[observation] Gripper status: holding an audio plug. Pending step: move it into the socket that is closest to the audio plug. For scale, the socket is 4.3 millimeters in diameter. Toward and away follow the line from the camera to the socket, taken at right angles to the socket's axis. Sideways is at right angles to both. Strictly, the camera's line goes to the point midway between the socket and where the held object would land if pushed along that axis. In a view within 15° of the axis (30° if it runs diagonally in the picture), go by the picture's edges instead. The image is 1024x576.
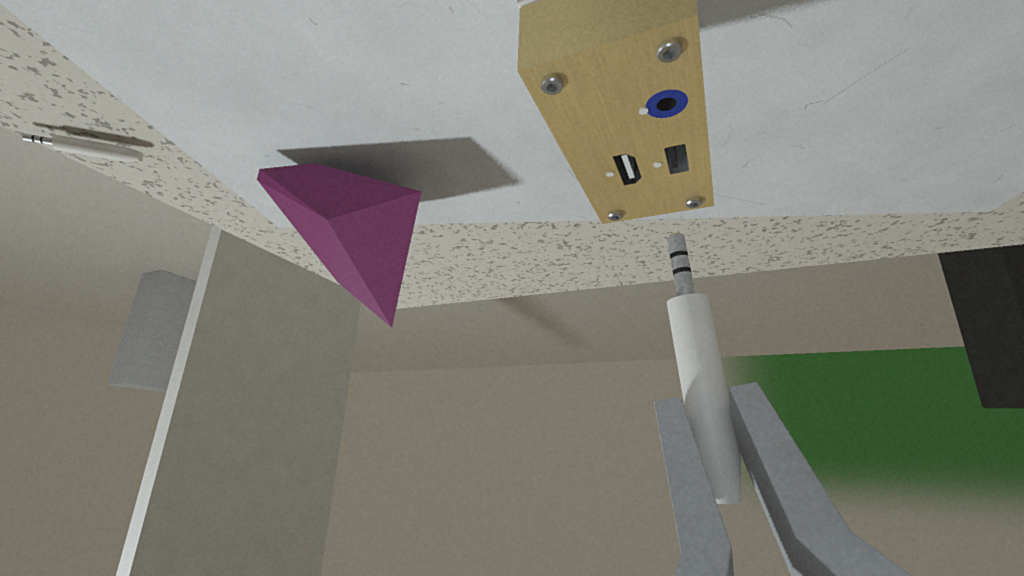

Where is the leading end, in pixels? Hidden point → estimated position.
x=675, y=235

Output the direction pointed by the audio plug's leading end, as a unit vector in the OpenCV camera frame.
[-0.06, -0.94, 0.32]

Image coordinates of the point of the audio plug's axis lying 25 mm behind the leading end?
x=697, y=355

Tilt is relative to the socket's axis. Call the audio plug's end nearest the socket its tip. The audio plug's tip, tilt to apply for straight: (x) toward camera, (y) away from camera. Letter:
y

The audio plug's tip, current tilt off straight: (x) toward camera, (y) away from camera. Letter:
x

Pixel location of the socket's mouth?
x=666, y=104

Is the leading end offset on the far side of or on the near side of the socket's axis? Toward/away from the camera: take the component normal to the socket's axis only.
far side

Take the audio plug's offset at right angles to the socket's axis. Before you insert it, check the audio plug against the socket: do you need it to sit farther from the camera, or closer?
Closer

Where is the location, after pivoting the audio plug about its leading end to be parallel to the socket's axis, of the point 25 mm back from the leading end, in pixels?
x=685, y=354

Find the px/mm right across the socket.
4.9

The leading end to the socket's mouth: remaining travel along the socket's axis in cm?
2.94 cm

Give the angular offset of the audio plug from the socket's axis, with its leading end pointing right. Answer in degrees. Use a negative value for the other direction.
-5

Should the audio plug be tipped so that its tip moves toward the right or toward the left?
Its tip should move toward the right.

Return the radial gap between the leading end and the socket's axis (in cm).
0.45
